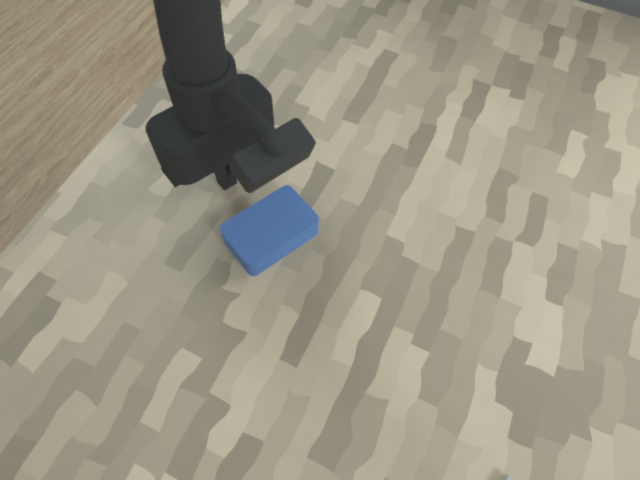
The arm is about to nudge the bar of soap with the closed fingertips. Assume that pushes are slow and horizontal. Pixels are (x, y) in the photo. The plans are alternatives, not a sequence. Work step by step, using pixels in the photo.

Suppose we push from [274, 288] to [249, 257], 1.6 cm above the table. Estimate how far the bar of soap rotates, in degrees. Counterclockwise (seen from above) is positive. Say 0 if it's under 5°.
Center of mass: [270, 229]
Looking along the push, its line passes 3.2 cm left of the center of mass.
Pushing on the left turns it clockwise.
Answer: -17

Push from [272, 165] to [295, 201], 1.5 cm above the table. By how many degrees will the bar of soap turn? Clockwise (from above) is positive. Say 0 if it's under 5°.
Center of mass: [270, 229]
Looking along the push, its line passes 3.4 cm left of the center of mass.
Pushing on the left turns it clockwise.
Answer: 21

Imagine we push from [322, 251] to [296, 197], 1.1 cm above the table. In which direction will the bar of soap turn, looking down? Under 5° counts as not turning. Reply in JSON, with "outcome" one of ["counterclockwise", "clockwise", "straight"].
Center of mass: [270, 229]
Looking along the push, its line passes 3.6 cm right of the center of mass.
Pushing on the right turns it counterclockwise.
Answer: {"outcome": "counterclockwise"}

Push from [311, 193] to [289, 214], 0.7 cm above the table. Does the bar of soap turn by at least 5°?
Center of mass: [270, 229]
The line of the push goes through the center of mass.
That leaves almost no lever to turn it.
Answer: No.

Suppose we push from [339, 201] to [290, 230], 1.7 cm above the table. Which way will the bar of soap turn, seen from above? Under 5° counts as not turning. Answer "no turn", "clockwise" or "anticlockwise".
Center of mass: [270, 229]
Looking along the push, its line passes 1.4 cm left of the center of mass.
Pushing on the left turns it clockwise.
Answer: clockwise

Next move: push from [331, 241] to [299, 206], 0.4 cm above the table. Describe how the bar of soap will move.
Center of mass: [270, 229]
Looking along the push, its line passes 3.9 cm right of the center of mass.
Pushing on the right turns it counterclockwise.
Answer: It slides, and turns counterclockwise by about 40° (seen from above).

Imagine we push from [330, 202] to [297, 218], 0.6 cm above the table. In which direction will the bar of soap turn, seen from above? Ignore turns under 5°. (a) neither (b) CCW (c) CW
Center of mass: [270, 229]
Looking along the push, its line passes 0.1 cm right of the center of mass.
That leaves almost no lever to turn it.
Answer: a

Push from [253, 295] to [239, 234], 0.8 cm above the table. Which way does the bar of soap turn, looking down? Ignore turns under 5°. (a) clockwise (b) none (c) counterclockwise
Center of mass: [270, 229]
Looking along the push, its line passes 2.8 cm left of the center of mass.
Pushing on the left turns it clockwise.
Answer: a
